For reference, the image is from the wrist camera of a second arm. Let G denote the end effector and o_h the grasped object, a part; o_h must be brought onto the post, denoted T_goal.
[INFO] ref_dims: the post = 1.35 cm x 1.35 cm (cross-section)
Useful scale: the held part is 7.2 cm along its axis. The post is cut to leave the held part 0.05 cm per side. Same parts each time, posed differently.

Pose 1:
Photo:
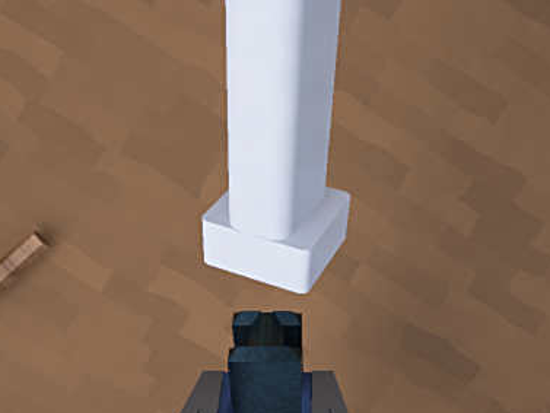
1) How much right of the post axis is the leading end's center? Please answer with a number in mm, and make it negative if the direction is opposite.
2.8
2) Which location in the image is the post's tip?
(265, 328)
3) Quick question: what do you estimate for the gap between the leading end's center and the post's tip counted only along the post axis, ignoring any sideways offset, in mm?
17.1 mm

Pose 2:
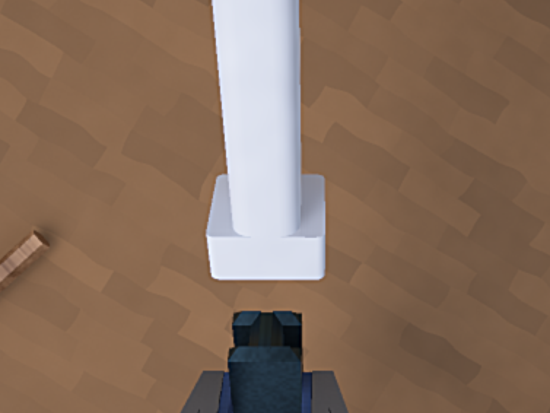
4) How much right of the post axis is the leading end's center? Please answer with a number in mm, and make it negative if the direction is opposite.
1.7
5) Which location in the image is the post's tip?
(265, 328)
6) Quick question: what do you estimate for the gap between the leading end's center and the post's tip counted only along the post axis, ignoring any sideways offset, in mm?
16.1 mm

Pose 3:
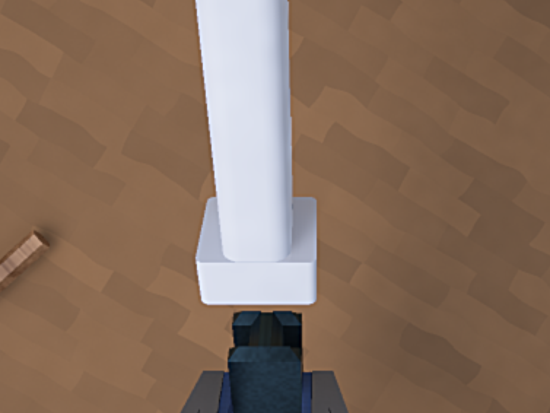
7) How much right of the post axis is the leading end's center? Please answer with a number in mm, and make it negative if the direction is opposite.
0.0
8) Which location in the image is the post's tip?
(265, 328)
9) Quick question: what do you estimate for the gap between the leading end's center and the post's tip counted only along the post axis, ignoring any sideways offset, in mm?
14.1 mm

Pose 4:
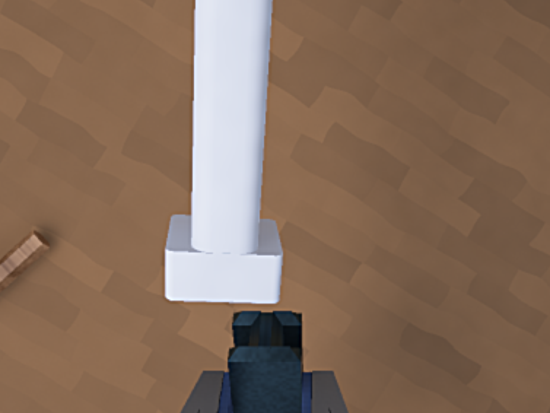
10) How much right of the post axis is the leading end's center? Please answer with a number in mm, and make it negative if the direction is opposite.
-7.0
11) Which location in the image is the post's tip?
(265, 328)
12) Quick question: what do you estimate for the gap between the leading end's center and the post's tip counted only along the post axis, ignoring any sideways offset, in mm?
10.5 mm

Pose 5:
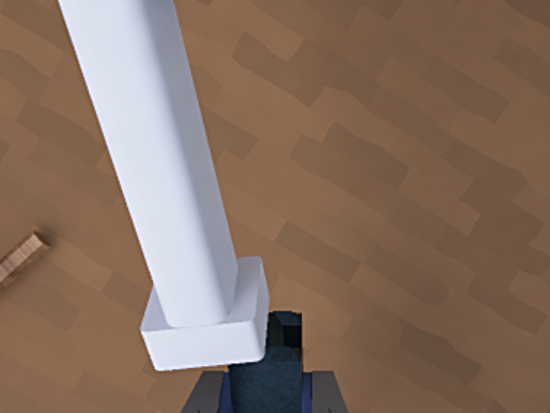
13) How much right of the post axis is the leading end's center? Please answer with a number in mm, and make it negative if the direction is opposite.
-9.3
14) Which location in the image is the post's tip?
(265, 328)
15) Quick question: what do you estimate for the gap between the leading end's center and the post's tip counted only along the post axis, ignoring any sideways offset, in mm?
3.9 mm

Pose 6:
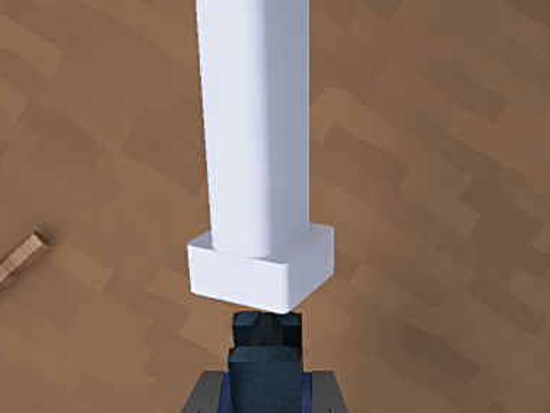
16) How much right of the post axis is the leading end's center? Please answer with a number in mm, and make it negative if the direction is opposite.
0.3
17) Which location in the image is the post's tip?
(265, 328)
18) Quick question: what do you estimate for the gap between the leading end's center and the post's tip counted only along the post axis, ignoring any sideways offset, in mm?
11.5 mm
